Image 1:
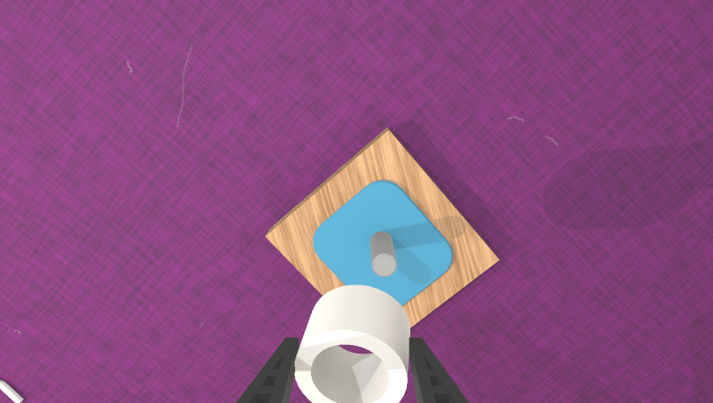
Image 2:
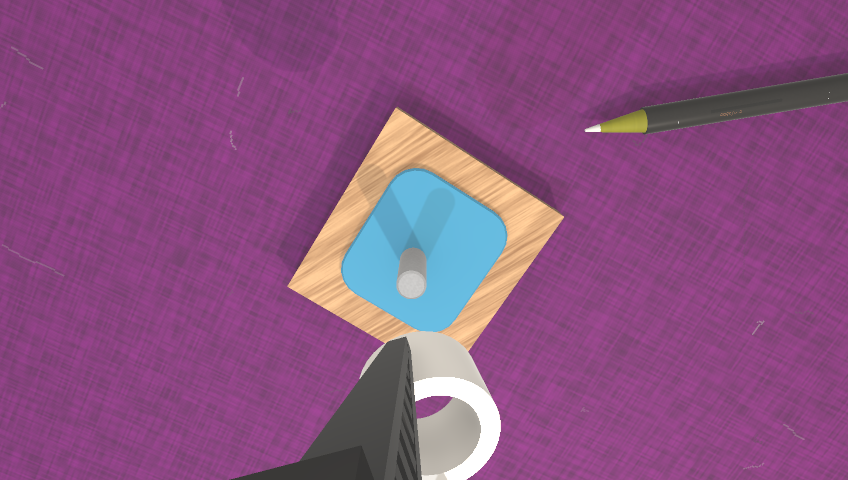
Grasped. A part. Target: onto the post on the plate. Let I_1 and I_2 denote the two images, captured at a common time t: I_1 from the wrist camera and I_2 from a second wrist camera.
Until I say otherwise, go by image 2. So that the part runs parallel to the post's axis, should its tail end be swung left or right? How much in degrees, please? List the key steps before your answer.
Leading end at (418,383)
20 mm back along its center line: (434,434)
If it were straight, that would be at (416,429)
The difference has a component of 17.8 px right
At about 4.59 px/mm, that's 17.8 / 4.59 = 3.9 mm
Its tail end leans asin(3.9 / 20) = 11° that way, so its leading end points left
Answer: 11 degrees left
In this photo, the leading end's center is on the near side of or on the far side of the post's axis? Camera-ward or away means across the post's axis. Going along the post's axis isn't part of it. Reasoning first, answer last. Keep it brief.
Image 2: leading end at (418,383), post at (411,285)
Image 1: leading end at (360,326), post at (384,266)
Let g be the gap along the axis, d the offset away from image 2's camera, and s the offset to the right in image 2
s ≈ 3.2 mm
In image 2 it looks 24.3 mm out along the axis: 0.33 g + 0.94 d - 0.02 s = 24.3
In image 1 it looks 16.8 mm out along the axis: 0.38 g - 0.43 d + 0.82 s = 16.8
Solving: g = 47.7 mm, d = 9.2 mm
Answer: far side
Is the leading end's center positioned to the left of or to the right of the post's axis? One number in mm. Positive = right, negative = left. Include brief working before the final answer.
Leading end at (418,383), post at (411,285)
Gap along the axis ≈ 47.4 mm
Pushed straight on, it lands at (419,312)
Its miss has a component of 9.9 px right
Scale that way ≈ 3.07 px/mm
Offset = 9.9 / 3.07 = 3.2 mm
Answer: 3.2
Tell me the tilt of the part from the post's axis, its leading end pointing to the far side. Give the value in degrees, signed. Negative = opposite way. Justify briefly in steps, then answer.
Leading end at (418,383)
20 mm back along its center line: (434,434)
If it were straight, that would be at (416,429)
The difference has a component of 5.9 px to the far side
At about 4.05 px/mm, that's 5.9 / 4.05 = 1.5 mm
Its tail end leans asin(1.5 / 20) = 4° that way, so its leading end points to the near side
Answer: -4
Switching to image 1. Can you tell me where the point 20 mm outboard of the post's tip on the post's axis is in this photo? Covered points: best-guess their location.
(387,287)
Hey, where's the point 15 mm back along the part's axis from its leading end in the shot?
(352,361)
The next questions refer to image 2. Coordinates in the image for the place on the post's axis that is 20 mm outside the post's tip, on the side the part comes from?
(409,308)
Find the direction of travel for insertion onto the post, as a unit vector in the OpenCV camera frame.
[0.00, -0.26, 0.97]
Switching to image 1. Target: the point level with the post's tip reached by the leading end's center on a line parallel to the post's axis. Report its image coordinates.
(359,266)
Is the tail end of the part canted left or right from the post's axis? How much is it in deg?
8 degrees left
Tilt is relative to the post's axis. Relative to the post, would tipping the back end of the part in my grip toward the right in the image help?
Yes
